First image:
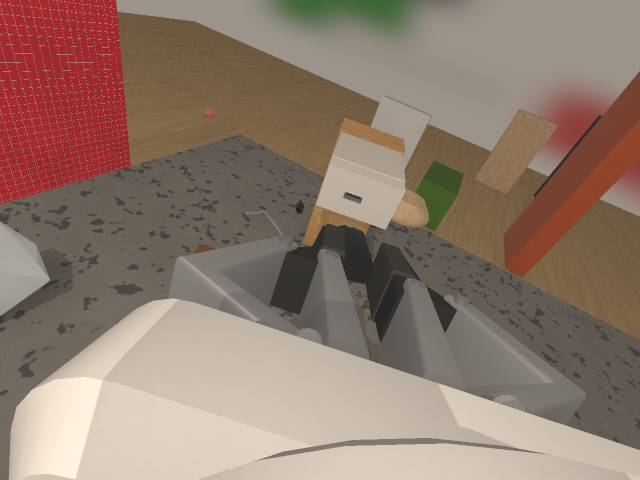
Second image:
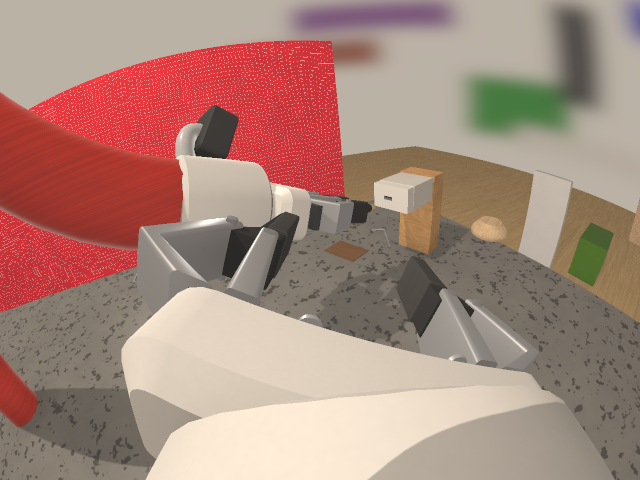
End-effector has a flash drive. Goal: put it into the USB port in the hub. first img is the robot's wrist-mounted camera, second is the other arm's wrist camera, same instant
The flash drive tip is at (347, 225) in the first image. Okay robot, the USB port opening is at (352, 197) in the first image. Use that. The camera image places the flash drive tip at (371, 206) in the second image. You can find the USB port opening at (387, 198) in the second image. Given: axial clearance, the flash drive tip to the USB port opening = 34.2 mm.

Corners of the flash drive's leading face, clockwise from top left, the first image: (338, 219), (358, 225), (356, 232), (336, 226)
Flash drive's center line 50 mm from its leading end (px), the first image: (356, 274)
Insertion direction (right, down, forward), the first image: [0.17, -0.57, 0.80]
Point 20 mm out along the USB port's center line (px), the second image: (378, 202)
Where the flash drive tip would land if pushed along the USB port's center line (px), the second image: (387, 198)
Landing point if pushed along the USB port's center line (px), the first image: (352, 198)
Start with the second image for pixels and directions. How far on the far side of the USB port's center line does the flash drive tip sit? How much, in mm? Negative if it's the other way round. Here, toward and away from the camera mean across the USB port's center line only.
0.0
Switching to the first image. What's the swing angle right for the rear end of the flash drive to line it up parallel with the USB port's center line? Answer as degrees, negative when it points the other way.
-9
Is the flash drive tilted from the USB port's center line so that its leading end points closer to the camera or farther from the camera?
Farther
